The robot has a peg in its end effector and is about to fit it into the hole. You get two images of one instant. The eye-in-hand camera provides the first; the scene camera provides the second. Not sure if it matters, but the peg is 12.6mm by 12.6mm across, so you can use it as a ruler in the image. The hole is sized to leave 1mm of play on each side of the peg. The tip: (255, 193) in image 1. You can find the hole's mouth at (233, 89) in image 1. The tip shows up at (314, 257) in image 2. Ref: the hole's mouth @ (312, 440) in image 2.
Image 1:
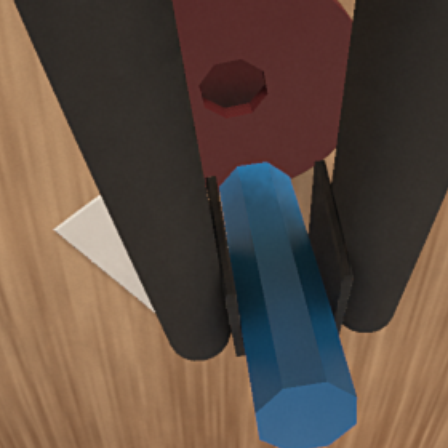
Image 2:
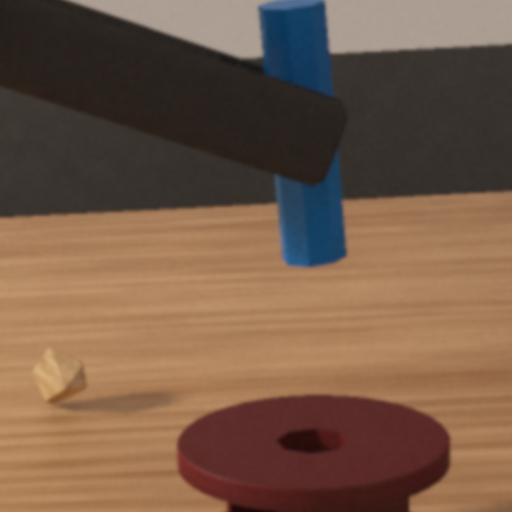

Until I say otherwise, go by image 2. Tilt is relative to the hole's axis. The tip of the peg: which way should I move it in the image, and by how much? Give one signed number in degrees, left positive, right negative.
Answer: 4°

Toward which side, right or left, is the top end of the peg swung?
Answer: left

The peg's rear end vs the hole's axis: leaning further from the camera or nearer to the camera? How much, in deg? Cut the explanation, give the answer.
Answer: 1° nearer

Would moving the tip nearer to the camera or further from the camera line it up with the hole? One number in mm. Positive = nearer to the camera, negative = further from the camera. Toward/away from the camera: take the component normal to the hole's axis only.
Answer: -0.2
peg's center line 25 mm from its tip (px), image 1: (275, 278)
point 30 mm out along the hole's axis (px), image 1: (250, 157)
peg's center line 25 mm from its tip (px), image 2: (303, 140)
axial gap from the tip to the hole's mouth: 40.7 mm
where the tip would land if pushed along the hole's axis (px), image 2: (317, 441)
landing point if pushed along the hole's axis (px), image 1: (232, 93)

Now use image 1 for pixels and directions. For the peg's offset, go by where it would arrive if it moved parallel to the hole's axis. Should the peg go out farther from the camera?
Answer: No

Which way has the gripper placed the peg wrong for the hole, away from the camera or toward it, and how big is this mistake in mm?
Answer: Away from the camera, 1.0 mm.

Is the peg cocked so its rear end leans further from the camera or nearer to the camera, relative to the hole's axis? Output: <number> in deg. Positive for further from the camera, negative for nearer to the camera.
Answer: -4

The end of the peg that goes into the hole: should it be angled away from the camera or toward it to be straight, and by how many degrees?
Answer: Toward the camera, 4°

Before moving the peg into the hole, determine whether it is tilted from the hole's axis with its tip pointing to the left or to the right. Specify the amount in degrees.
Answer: 0°
